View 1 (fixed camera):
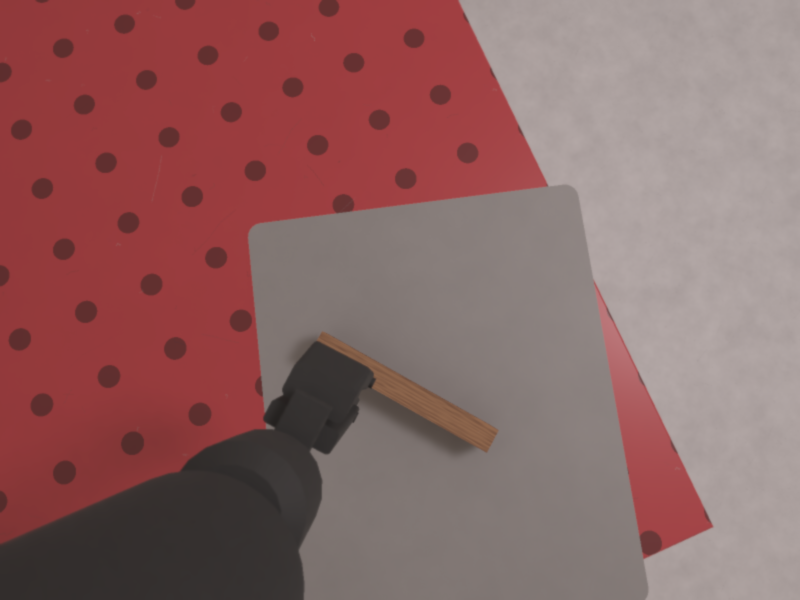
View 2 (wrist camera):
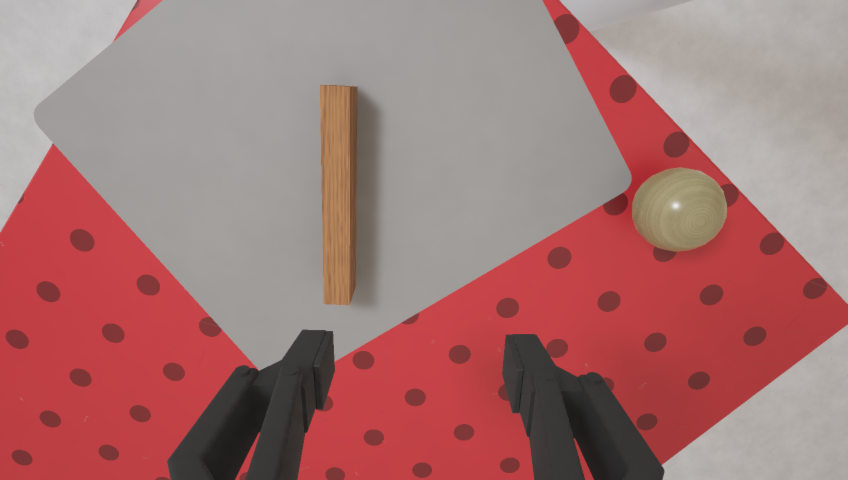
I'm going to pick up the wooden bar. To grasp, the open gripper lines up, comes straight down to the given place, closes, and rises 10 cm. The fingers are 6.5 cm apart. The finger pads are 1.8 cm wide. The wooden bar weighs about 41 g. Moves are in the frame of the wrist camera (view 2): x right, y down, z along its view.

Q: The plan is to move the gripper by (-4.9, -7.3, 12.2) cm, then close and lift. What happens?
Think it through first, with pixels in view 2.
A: Open fingertips: (295, 192) and (395, 195)
Their height above the table: 0.8 cm
Way in: clear.
The fingers overlap it by 2.2 cm from their tips.
Width at the pads: 1.6 cm
Once gripped, the pads press on it head-on.
Weight: about 41 g
Center of mass: (340, 198), 0.1 cm horizontally from the middle of where it's gripped
The pads can hold that.
Answer: It's held firmly, and lifts cleanly.
